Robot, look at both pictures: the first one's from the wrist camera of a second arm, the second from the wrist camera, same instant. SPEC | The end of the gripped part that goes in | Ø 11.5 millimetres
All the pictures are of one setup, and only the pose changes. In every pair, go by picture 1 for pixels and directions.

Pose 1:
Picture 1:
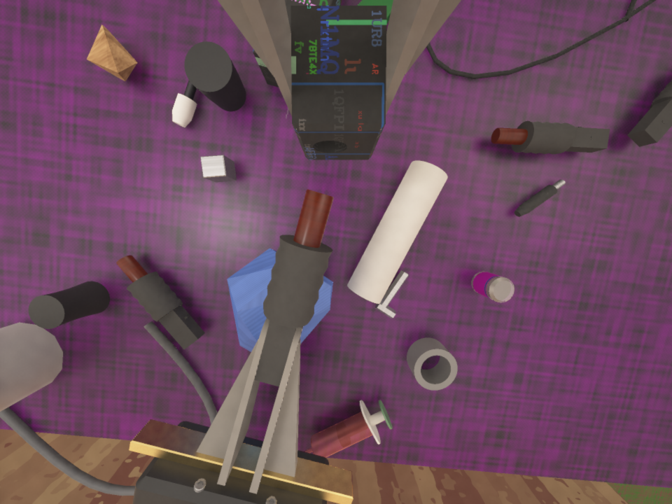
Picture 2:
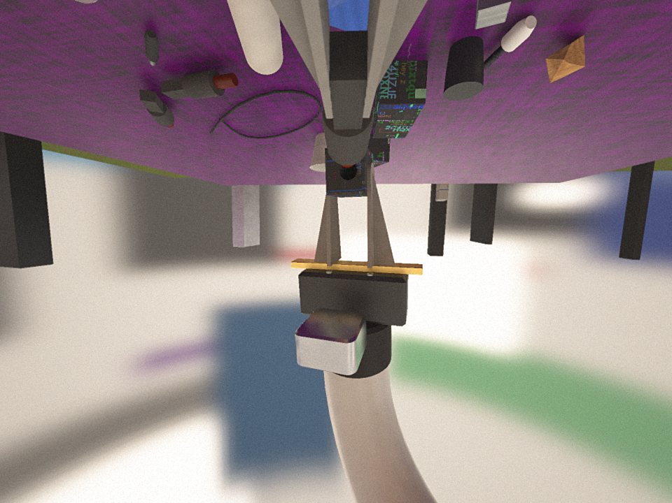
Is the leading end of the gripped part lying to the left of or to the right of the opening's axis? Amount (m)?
Left, 0.004 m
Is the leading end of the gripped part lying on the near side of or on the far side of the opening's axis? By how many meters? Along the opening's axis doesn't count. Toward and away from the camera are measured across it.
Far side, 0.005 m
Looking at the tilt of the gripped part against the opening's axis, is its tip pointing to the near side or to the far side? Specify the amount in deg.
Near side, 9 deg

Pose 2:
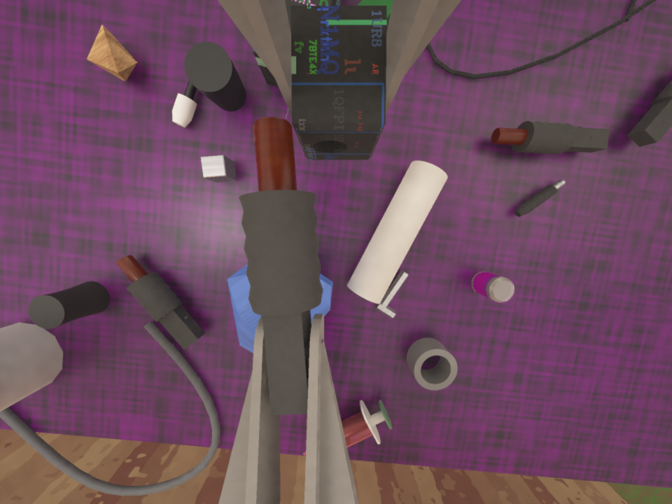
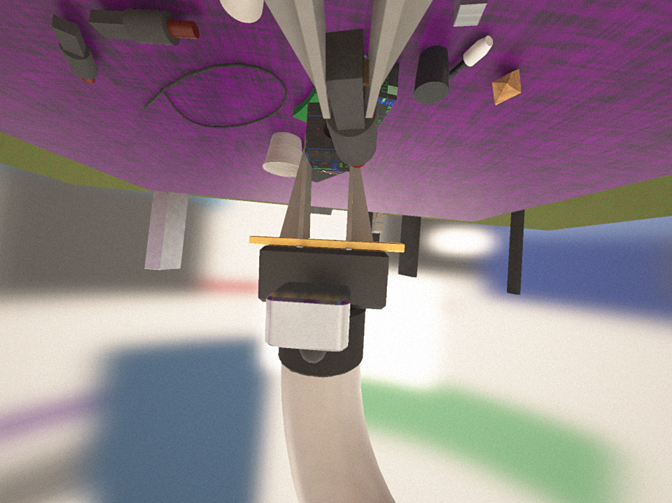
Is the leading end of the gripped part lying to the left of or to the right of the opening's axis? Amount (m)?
Left, 0.019 m
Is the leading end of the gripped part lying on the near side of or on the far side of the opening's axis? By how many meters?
Near side, 0.018 m

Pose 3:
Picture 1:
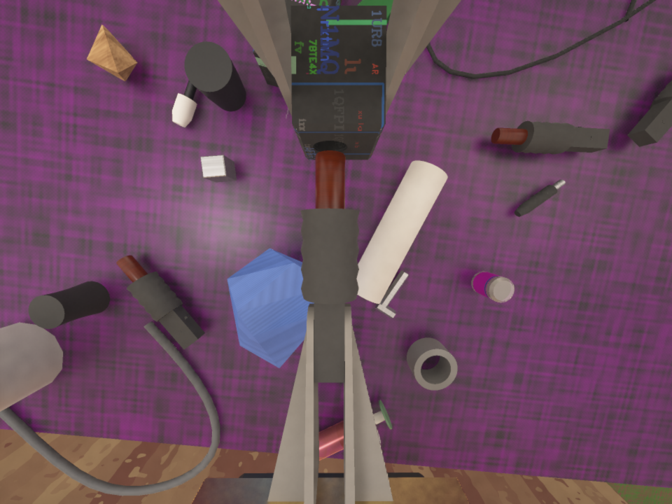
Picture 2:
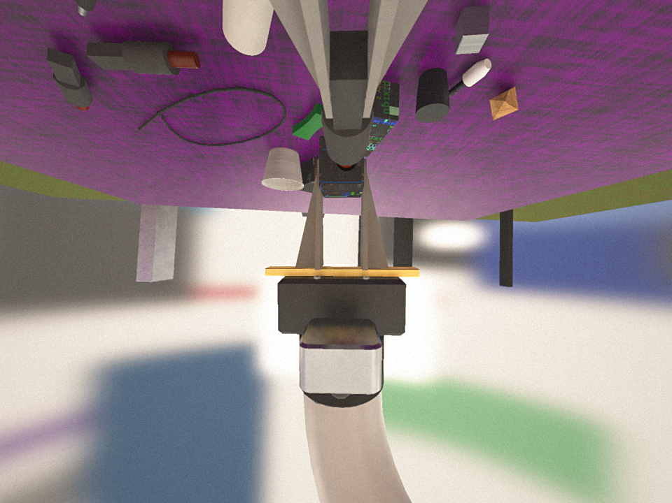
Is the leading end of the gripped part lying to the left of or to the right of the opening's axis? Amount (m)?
0.000 m
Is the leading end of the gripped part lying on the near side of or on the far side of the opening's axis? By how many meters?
0.000 m
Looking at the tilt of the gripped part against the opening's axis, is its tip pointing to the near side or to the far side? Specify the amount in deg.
0 deg
